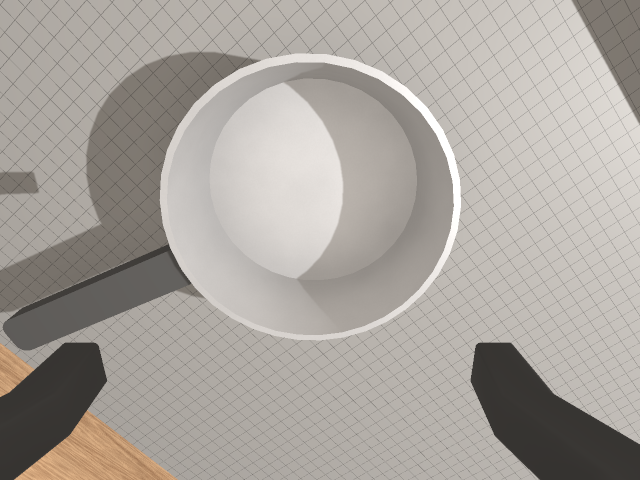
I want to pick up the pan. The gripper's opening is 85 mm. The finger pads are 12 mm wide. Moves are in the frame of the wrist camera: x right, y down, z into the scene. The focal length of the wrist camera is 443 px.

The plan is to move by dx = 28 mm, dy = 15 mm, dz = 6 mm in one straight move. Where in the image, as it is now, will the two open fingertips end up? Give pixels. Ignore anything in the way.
(229, 417) and (582, 418)

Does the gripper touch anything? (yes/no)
no
